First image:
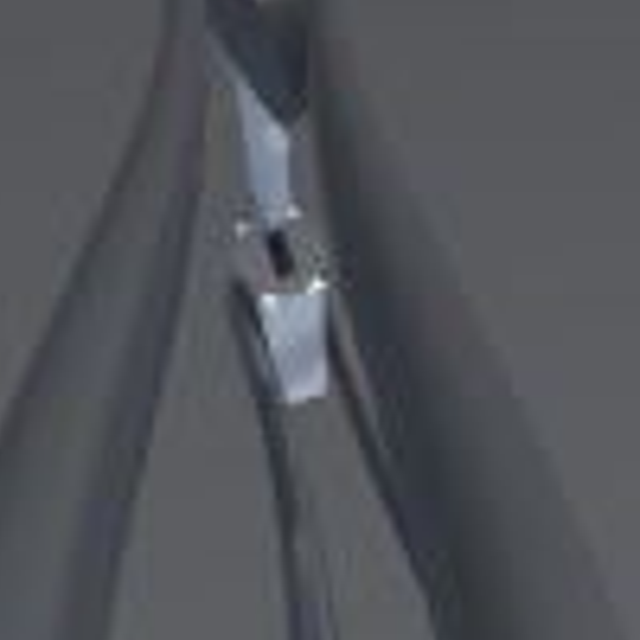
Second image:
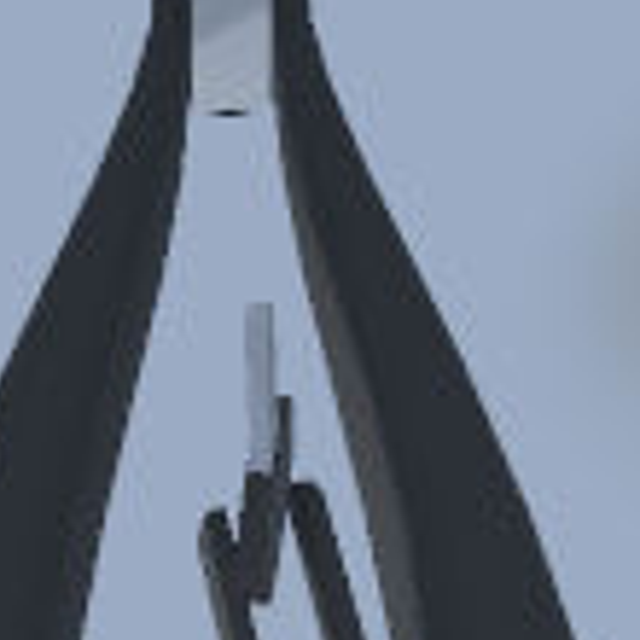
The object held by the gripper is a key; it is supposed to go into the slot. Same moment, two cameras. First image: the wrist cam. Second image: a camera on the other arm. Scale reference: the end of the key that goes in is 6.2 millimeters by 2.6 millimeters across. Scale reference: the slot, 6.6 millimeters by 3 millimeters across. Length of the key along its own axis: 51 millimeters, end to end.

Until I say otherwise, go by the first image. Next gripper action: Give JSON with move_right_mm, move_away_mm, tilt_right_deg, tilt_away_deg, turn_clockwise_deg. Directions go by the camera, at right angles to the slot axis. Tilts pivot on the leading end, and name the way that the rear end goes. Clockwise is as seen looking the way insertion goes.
{"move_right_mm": 0.1, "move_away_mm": 9.8, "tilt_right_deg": 2, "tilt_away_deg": 0, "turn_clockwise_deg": 12}
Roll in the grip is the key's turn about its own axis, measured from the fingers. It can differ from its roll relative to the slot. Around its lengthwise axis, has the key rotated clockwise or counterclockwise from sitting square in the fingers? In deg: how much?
Can't tell exactly from this view: probably between 14° counterclockwise and 45° counterclockwise. I'd look again from closer, or from another side.
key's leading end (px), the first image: (276, 214)
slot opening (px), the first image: (280, 254)
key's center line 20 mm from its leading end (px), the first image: (264, 120)
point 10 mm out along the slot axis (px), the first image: (278, 216)
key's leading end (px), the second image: (257, 311)
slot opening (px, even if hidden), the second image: (231, 71)
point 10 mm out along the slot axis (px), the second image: (232, 133)
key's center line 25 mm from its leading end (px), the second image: (263, 432)
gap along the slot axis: 28.7 mm
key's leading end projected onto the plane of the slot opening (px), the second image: (258, 140)
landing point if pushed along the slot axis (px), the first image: (283, 326)
